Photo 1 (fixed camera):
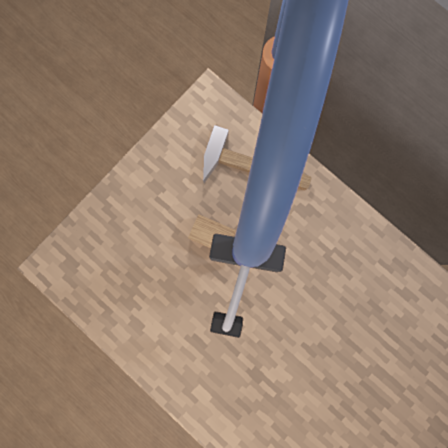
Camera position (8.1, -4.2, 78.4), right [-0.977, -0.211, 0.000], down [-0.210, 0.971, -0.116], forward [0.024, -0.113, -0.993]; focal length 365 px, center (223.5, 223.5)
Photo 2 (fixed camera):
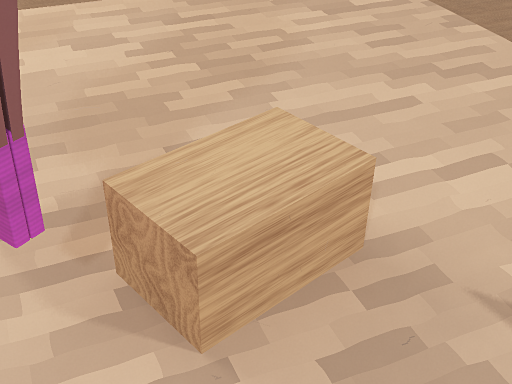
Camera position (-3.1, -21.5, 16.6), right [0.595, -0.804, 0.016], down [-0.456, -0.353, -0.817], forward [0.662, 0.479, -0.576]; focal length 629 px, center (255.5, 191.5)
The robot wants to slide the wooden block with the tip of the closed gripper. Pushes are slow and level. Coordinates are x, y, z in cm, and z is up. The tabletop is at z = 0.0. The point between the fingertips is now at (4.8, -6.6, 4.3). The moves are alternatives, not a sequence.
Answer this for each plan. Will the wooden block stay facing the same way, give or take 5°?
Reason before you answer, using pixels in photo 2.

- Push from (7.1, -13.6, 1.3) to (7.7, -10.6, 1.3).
Center of mass: (243, 216)
Path: (240, 355) to (179, 301)
Looking along the push, its line passes 4.0 cm left of the center of mass.
Pushing on the left turns it clockwise.
Answer: No

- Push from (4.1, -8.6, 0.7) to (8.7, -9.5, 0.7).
Center of mass: (243, 216)
Path: (57, 351) to (177, 283)
The line of the push goes through the center of mass.
That leaves almost no lever to turn it.
Answer: Yes

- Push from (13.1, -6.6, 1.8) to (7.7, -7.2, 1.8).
Center of mass: (243, 216)
Path: (193, 177) to (108, 248)
Looking along the push, its line passes 3.4 cm right of the center of mass.
Pushing on the right turns it counterclockwise.
Answer: No

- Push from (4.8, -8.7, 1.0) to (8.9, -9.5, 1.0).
Center of mass: (243, 216)
Path: (75, 333) to (180, 275)
The line of the push goes through the center of mass.
That leaves almost no lever to turn it.
Answer: Yes
